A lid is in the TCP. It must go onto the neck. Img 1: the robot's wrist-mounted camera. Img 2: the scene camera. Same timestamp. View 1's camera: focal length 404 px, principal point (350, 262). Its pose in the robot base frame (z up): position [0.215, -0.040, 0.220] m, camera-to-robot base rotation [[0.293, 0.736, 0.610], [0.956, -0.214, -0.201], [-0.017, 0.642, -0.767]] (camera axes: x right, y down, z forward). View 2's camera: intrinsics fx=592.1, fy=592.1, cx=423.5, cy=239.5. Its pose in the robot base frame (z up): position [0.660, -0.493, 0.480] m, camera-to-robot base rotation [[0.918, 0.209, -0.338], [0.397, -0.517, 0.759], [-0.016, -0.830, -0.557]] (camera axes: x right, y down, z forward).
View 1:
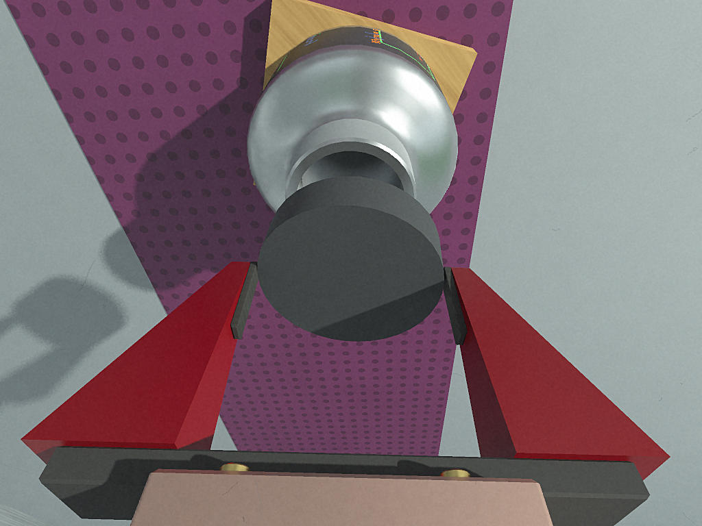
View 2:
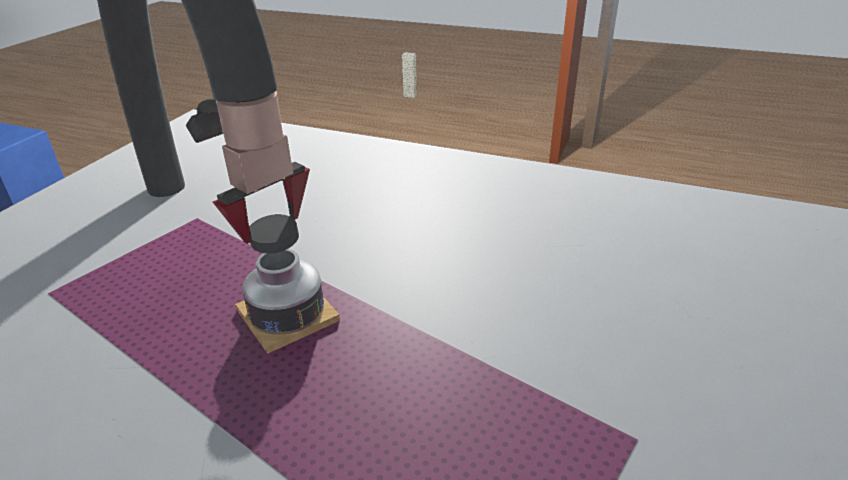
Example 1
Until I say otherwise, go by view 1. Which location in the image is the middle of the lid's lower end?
(353, 251)
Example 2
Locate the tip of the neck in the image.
(350, 201)
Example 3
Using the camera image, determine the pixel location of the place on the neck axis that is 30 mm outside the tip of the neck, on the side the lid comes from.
(348, 253)
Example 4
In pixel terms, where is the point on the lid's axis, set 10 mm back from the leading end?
(350, 273)
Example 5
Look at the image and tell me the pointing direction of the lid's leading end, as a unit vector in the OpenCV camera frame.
[0.08, -0.66, 0.75]
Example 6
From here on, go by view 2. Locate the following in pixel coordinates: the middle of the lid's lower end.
(274, 238)
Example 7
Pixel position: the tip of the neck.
(277, 259)
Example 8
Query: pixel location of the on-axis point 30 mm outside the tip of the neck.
(273, 237)
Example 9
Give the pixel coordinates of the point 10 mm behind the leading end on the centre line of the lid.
(273, 231)
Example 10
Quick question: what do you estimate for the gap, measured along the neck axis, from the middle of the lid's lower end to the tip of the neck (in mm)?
28.3 mm
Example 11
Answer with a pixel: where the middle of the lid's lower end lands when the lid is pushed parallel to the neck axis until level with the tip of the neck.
(278, 259)
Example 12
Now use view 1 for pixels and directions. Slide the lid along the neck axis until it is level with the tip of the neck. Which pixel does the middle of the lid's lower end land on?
(354, 203)
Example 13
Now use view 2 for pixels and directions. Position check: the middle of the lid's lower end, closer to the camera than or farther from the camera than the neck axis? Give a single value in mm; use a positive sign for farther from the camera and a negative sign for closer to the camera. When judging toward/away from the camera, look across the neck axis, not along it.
+0.1
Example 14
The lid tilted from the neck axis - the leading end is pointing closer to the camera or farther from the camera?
Farther
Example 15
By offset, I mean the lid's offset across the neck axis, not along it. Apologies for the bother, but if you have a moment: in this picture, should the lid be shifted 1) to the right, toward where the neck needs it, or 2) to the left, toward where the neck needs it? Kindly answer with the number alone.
2
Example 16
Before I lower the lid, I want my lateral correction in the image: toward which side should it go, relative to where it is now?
The left.
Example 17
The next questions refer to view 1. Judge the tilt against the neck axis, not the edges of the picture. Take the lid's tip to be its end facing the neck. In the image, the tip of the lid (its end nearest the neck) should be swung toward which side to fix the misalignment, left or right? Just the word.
left
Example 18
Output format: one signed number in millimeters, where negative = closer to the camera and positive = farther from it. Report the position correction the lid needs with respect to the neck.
-0.7
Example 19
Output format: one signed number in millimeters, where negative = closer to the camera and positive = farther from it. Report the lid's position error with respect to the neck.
0.7
